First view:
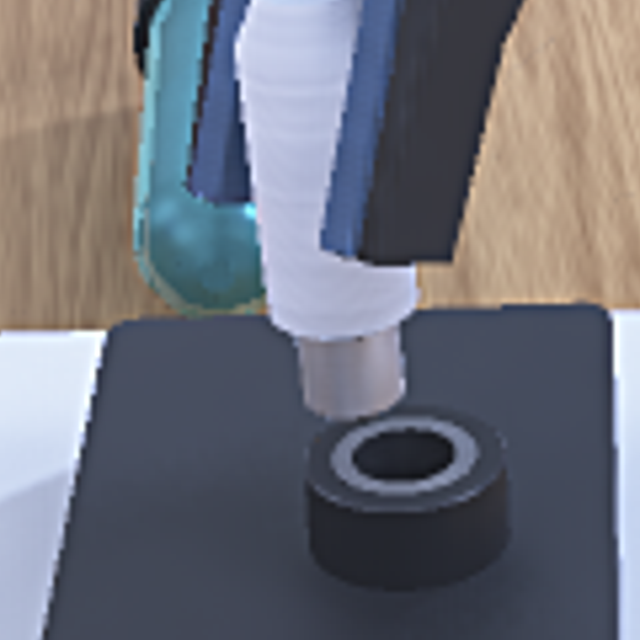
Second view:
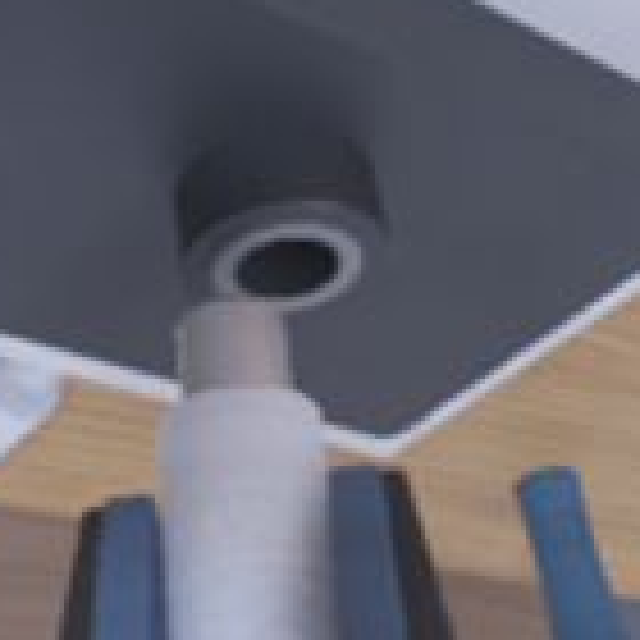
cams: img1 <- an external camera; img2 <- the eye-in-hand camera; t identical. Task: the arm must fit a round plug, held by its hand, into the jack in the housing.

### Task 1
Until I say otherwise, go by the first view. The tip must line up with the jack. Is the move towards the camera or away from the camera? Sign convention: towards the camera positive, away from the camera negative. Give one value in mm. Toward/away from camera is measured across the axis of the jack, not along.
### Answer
5.3
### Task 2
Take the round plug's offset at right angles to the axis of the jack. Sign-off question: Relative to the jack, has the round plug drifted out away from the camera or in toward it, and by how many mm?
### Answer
Out away from the camera, 5.3 mm
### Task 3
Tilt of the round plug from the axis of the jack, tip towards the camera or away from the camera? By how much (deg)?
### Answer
1° towards
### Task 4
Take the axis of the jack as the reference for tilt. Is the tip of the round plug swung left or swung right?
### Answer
It's swung right.
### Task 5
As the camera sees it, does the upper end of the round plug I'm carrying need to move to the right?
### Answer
Yes
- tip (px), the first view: [356, 405]
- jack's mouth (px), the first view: [404, 455]
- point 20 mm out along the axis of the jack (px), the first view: [394, 308]
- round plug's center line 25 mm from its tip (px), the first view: [333, 219]
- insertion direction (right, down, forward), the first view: [0.03, 0.89, 0.44]
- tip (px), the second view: [228, 314]
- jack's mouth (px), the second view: [287, 268]
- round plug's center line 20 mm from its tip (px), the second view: [243, 477]
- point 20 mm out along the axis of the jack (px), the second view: [314, 423]
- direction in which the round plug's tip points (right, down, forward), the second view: [-0.07, -0.79, 0.61]
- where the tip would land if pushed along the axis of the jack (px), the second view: [224, 283]
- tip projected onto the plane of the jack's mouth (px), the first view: [358, 436]
